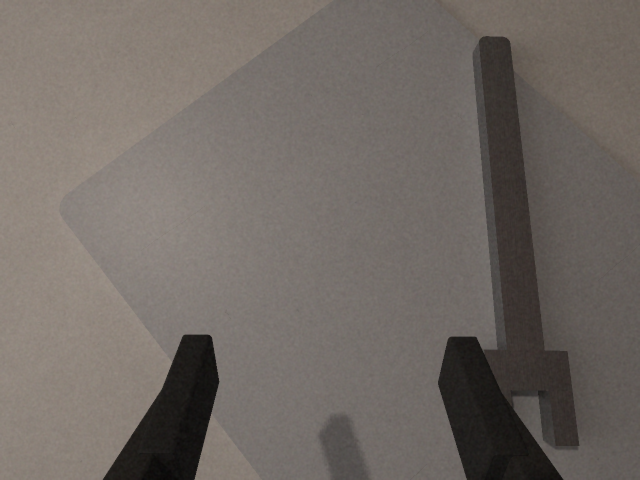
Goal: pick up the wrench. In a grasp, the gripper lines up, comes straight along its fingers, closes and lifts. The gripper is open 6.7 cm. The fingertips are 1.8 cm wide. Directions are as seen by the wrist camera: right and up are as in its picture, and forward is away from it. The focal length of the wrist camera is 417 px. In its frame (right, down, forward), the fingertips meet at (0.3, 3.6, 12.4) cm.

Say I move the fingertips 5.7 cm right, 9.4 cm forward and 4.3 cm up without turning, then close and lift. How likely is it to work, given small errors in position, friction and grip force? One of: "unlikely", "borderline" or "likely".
unlikely

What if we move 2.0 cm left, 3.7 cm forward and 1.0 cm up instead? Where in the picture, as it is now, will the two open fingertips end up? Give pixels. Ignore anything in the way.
(188, 306) and (362, 307)
